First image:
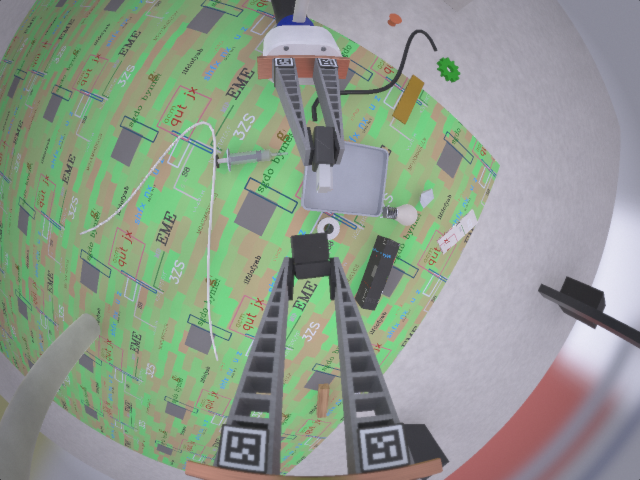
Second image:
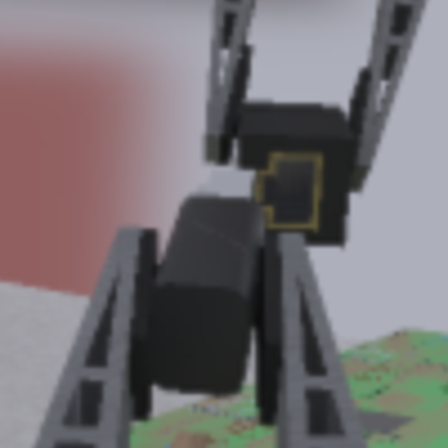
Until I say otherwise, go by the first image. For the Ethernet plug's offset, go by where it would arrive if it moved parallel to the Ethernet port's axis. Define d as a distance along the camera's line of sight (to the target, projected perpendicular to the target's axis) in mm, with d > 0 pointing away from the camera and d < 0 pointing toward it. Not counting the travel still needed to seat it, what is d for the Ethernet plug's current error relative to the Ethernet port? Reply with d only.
-4.6
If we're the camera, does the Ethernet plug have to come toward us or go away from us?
away from us
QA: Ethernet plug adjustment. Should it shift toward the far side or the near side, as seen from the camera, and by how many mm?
Far side, 4.6 mm
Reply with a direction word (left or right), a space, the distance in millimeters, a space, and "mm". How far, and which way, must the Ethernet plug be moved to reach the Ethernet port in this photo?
left 12.6 mm
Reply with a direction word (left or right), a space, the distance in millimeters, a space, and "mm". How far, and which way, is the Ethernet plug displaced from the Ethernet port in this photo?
right 12.6 mm
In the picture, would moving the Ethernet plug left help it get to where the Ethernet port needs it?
Yes
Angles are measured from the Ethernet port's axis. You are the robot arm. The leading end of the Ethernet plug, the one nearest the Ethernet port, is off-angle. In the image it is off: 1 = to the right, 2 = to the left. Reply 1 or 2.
2
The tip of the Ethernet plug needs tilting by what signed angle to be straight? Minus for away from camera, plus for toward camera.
-7°
